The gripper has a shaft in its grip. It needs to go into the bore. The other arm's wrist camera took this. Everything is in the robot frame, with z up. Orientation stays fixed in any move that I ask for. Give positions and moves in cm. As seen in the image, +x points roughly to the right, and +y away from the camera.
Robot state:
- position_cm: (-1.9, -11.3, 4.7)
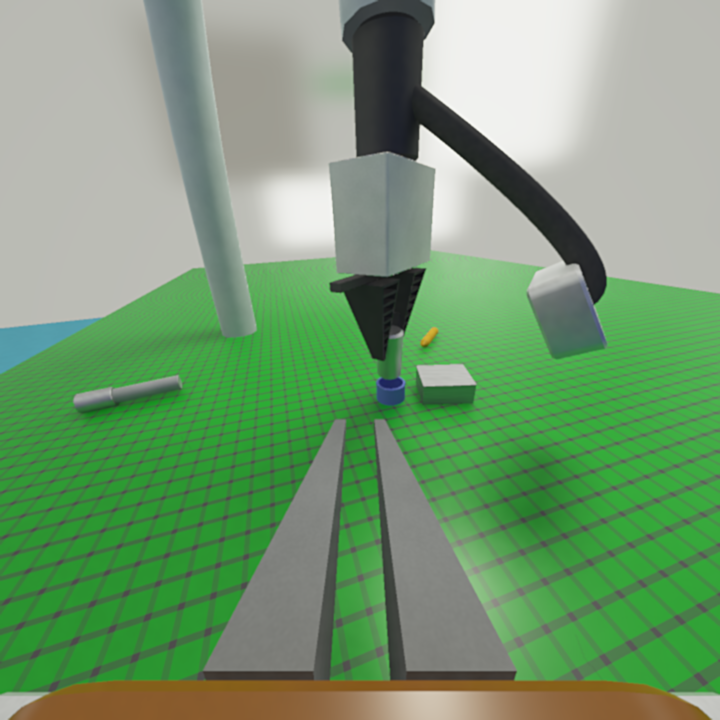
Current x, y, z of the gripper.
(-1.9, -11.3, 4.7)
